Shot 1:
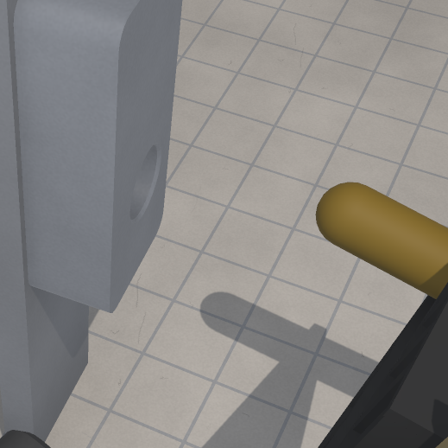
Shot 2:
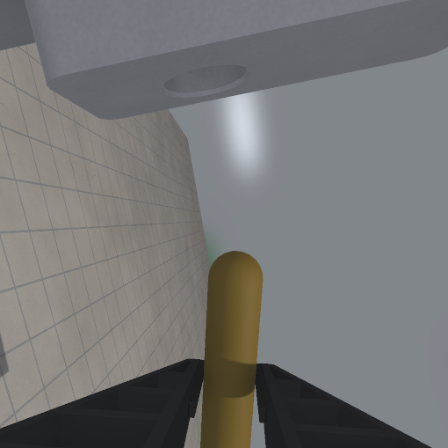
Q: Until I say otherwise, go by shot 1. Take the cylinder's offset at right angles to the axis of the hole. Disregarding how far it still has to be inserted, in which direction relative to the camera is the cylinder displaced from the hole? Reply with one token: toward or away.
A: away
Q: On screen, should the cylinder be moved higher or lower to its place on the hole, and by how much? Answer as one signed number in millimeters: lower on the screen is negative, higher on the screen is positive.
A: -7.8 mm
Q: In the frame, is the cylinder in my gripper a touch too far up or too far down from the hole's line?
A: up
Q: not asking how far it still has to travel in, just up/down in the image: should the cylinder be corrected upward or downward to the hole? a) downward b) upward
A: a
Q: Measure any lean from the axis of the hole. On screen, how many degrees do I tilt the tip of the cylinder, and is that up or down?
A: 12°, down
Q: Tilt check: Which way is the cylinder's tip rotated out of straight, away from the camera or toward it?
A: The tip is rotated 6° toward the camera.
